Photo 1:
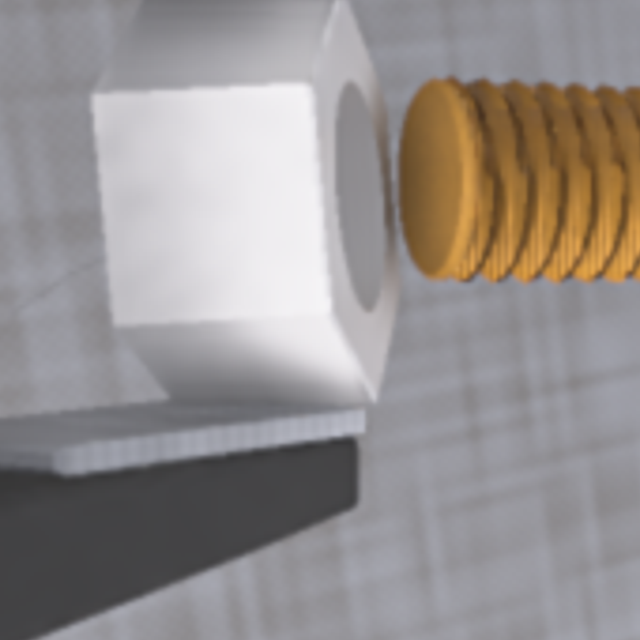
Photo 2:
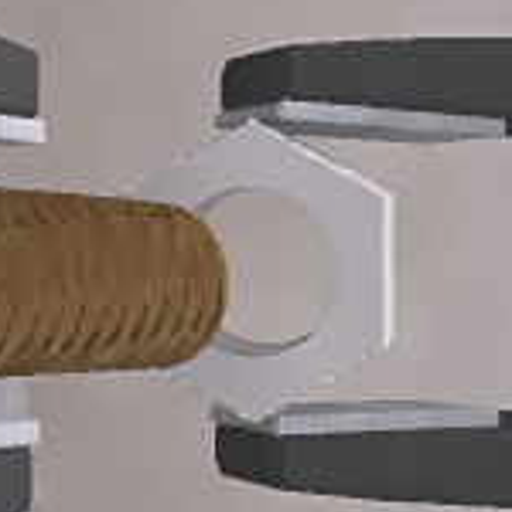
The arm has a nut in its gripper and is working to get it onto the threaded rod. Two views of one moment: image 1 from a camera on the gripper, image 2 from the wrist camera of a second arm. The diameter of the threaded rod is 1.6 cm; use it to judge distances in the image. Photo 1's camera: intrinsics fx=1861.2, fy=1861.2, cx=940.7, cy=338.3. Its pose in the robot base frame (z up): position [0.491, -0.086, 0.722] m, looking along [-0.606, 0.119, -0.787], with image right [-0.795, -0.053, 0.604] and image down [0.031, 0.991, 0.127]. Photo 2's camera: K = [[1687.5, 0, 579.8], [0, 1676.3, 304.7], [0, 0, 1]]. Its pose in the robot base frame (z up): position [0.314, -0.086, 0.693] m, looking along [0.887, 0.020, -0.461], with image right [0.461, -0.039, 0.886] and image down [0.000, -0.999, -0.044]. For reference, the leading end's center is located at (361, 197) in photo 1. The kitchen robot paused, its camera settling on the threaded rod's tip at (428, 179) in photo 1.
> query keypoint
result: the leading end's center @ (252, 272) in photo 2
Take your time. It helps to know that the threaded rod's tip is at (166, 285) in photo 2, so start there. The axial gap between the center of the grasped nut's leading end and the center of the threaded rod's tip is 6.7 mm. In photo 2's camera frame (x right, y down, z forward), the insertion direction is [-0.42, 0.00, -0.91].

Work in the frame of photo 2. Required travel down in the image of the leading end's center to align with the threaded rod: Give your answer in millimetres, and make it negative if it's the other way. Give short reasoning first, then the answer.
Leading end at (252, 272), threaded rod at (166, 285)
Gap along the axis ≈ 6.7 mm
Pushed straight on, it lands at (210, 270)
Its miss has a component of 15.5 px up in the image
Scale that way ≈ 10.68 px/mm
Offset = 15.5 / 10.68 = 1.5 mm
Answer: 1.5
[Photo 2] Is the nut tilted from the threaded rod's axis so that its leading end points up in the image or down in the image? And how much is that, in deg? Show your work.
Leading end at (252, 272)
10 mm back along its center line: (265, 266)
If it were straight, that would be at (311, 274)
The difference has a component of 6.7 px up in the image
At about 9.78 px/mm, that's 6.7 / 9.78 = 0.7 mm
Its tail end leans asin(0.7 / 10) = 4° that way, so its leading end points down in the image
Answer: Down, 4°
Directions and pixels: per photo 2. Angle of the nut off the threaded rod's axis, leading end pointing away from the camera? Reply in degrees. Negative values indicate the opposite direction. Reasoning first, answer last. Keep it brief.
Leading end at (252, 272)
10 mm back along its center line: (265, 266)
If it were straight, that would be at (311, 274)
The difference has a component of 39.3 px away from the camera
At about 8.21 px/mm, that's 39.3 / 8.21 = 4.8 mm
Its tail end leans asin(4.8 / 10) = 29° that way, so its leading end points toward the camera
Answer: -29
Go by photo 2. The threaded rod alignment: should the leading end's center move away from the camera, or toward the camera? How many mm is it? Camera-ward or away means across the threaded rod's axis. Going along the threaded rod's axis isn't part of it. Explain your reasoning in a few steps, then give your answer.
Photo 2: leading end at (252, 272), threaded rod at (166, 285)
Photo 1: leading end at (361, 197), threaded rod at (428, 179)
Let g be the gap along the axis, d the offset away from photo 2's camera, and s the offset downward in photo 2
s ≈ -1.5 mm
In photo 2 it looks 8.1 mm out along the axis: 0.62 g - 0.78 d - 0.01 s = 8.1
In photo 1 it looks 4.6 mm out along the axis: 0.94 g + 0.33 d + 0.01 s = 4.6
Solving: g = 6.7 mm, d = -5.1 mm
Answer: Away, 5.1 mm
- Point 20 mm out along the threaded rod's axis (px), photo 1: (146, 173)
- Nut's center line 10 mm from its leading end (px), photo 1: (216, 204)
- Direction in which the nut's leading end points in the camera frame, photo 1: [0.99, -0.06, 0.10]
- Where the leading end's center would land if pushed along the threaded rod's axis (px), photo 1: (451, 198)
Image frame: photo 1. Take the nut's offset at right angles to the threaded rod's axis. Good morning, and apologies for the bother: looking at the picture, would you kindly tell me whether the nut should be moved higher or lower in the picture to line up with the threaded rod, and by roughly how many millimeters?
Higher, by 1.4 mm
